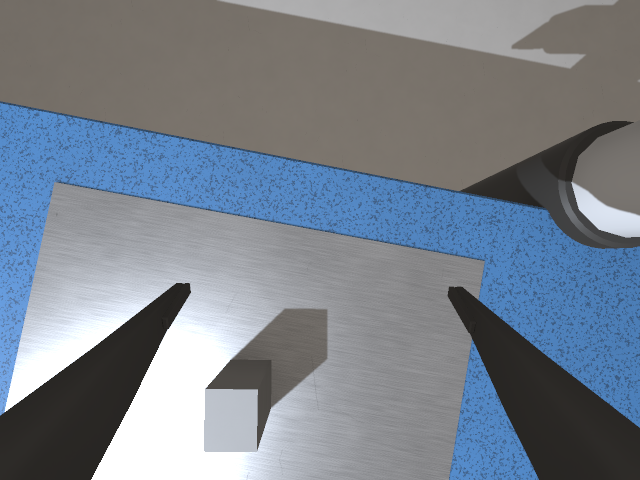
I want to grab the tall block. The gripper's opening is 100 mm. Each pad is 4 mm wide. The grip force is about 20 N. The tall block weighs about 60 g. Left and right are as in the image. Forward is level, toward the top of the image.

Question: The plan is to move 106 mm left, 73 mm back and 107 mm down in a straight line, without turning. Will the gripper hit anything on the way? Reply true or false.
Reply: true
